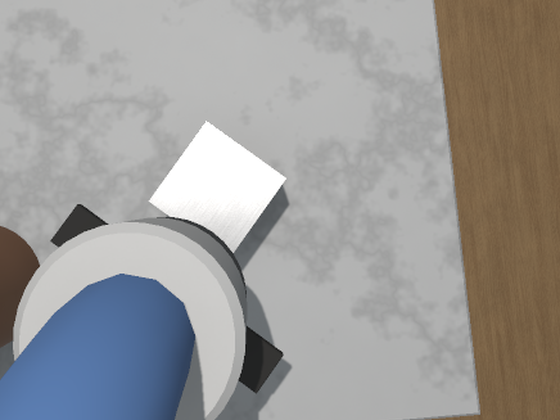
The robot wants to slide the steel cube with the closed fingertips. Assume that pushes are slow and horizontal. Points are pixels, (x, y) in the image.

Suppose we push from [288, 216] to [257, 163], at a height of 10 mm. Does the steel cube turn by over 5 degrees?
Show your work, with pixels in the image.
In the image, it goes mostly up.
The center of mass is at [220, 190].
The push's line passes right of the center of mass.
Pushing up, right of the center of mass, turns it counterclockwise.
Answer: Yes
